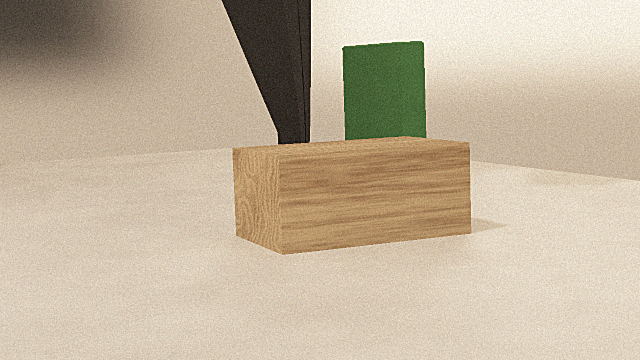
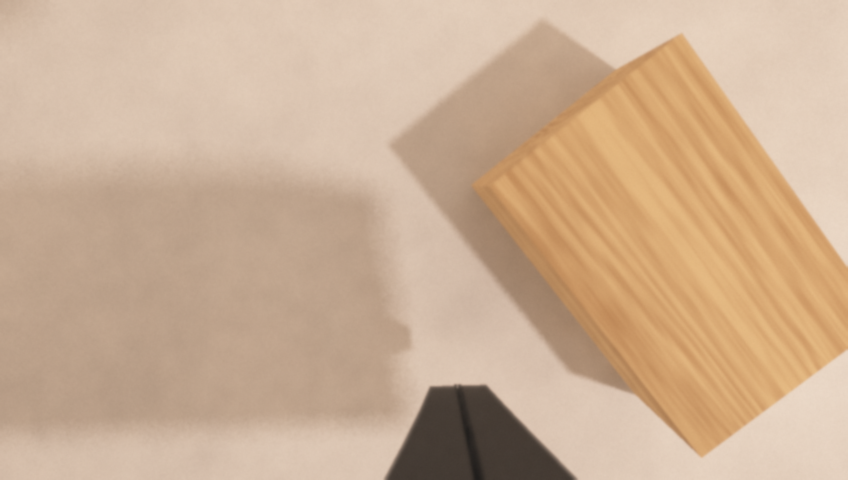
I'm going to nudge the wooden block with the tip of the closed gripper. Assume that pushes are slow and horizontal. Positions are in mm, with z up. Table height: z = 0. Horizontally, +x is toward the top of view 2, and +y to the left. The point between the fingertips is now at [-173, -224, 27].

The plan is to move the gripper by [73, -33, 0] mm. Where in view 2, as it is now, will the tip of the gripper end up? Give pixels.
[603, 88]

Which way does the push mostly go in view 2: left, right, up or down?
up

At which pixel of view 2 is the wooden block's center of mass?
[654, 245]

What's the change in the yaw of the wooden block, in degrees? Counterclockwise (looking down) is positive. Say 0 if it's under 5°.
-40
